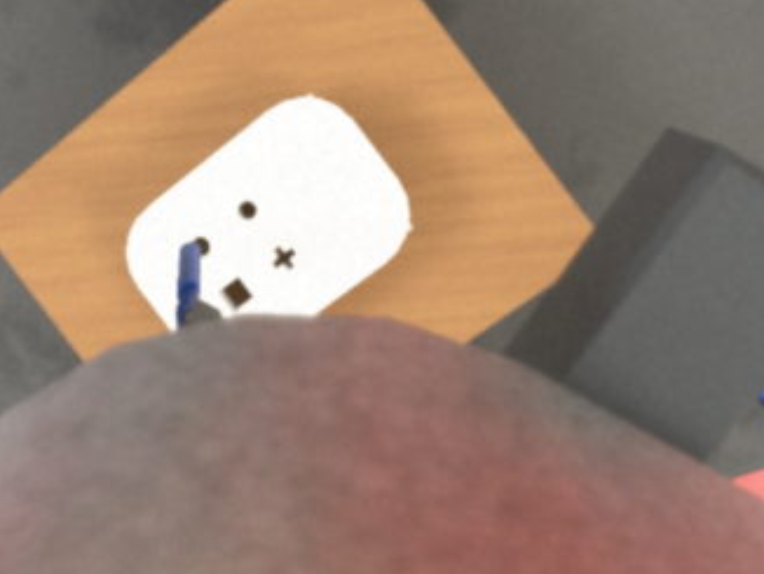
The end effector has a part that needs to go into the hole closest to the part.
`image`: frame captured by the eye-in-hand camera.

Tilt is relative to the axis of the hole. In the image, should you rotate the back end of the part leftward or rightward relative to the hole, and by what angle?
Leftward, 10°
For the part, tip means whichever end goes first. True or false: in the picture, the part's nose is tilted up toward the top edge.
True
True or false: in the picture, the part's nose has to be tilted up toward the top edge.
False
